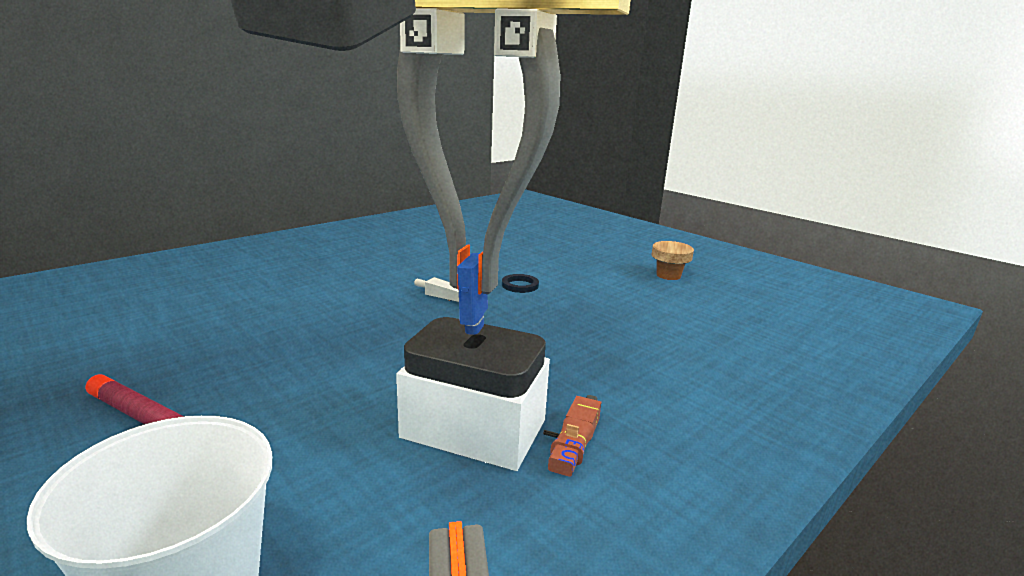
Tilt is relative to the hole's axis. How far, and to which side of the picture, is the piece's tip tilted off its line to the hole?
3° to the right

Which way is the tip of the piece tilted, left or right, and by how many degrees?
Right, 3 degrees
